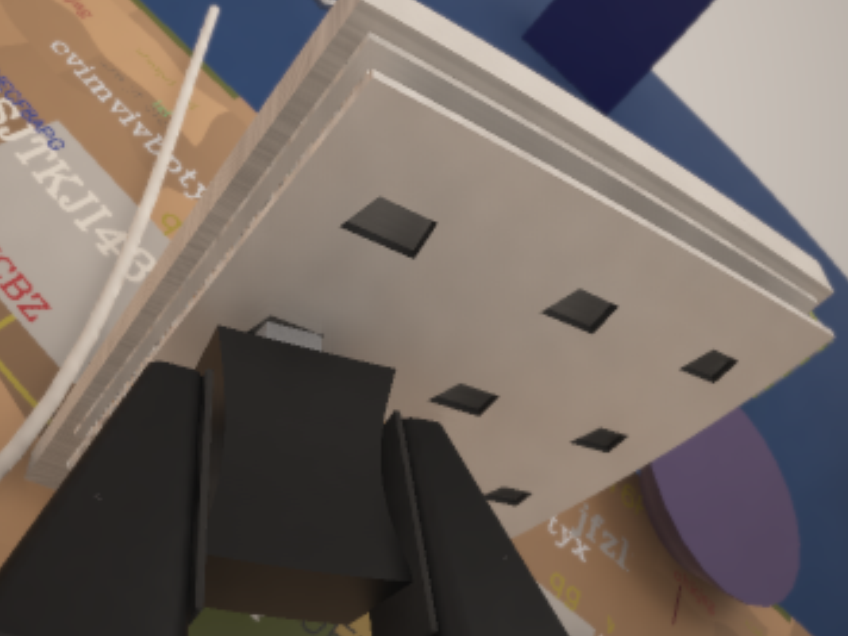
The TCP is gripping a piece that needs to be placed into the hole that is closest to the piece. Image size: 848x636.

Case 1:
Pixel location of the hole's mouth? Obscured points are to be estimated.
(285, 337)
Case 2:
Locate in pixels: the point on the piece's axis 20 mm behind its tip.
(283, 468)
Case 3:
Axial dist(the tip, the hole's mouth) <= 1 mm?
Yes
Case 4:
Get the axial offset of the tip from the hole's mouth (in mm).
0.6
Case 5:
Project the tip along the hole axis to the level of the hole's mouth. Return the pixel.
(286, 337)
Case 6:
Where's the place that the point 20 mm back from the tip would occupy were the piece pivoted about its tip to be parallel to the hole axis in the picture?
(279, 470)
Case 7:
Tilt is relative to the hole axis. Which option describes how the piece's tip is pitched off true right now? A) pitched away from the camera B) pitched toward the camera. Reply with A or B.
A
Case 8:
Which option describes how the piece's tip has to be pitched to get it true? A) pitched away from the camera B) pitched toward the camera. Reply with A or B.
B
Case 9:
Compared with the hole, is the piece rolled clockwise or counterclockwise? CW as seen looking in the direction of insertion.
Counterclockwise
